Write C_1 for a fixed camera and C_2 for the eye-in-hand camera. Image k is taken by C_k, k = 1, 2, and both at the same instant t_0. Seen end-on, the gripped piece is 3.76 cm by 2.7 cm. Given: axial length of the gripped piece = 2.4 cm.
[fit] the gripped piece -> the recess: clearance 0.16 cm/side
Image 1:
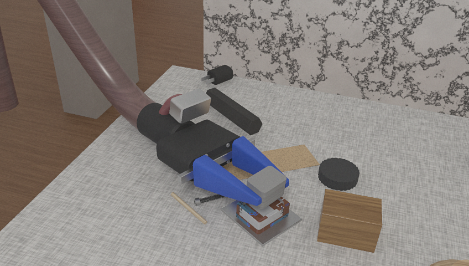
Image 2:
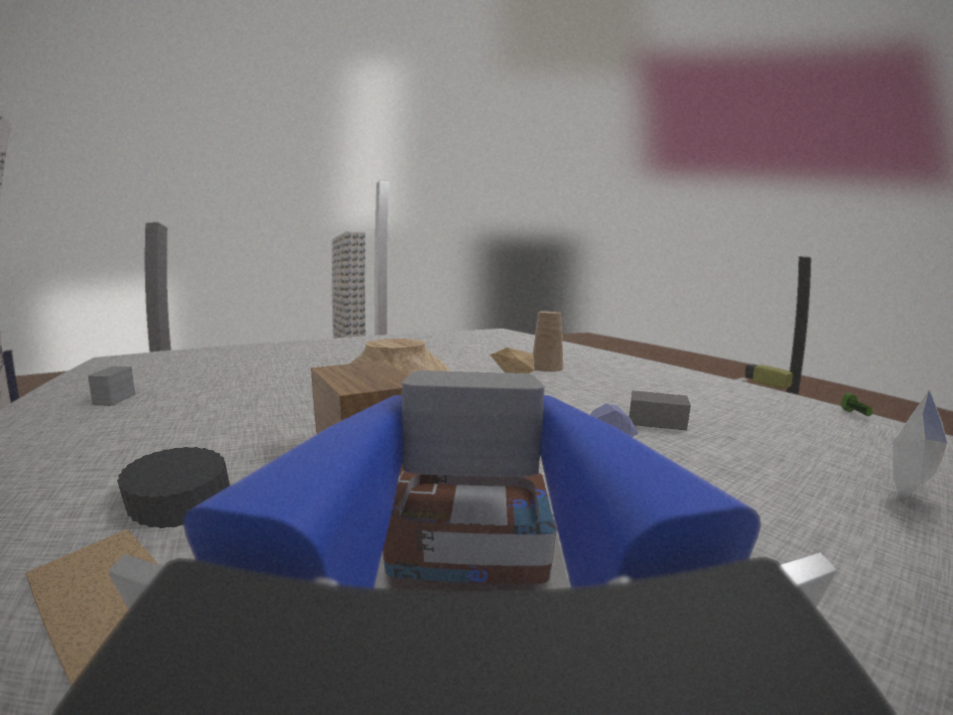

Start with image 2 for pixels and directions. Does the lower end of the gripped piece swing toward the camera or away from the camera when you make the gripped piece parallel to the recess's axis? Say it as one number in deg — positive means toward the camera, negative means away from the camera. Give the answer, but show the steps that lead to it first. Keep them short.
Lower end at [470, 458]
20 mm back along its center line: [472, 392]
If it were straight, that would be at [471, 393]
The difference has a component of 1.5 px away from the camera
At about 0.95 px/mm, that's 1.5 / 0.95 = 1.6 mm
Its rear end leans asin(1.6 / 20) = 5° that way, so its lower end points toward the camera
Answer: -5

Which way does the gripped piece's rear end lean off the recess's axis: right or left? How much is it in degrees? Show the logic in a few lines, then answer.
Lower end at [470, 458]
20 mm back along its center line: [472, 392]
If it were straight, that would be at [471, 393]
The difference has a component of 1.1 px right
At about 3.54 px/mm, that's 1.1 / 3.54 = 0.3 mm
Its rear end leans asin(0.3 / 20) = 1° that way, so its lower end points left
Answer: right, 1°

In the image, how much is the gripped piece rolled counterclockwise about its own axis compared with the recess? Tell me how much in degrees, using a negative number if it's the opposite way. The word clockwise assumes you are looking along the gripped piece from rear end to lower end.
3
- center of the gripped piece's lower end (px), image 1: [264, 194]
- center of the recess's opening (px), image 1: [263, 203]
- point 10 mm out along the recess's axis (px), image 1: [264, 196]
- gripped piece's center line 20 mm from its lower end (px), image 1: [266, 181]
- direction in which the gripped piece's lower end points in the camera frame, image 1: [-0.08, 0.79, 0.61]
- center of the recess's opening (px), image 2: [470, 497]
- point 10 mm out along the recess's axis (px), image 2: [470, 468]
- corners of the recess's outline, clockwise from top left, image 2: [412, 472], [533, 476], [542, 525], [394, 519]
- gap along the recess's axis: 12.9 mm
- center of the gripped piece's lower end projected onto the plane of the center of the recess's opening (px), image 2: [470, 496]
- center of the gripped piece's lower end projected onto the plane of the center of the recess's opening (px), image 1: [263, 203]
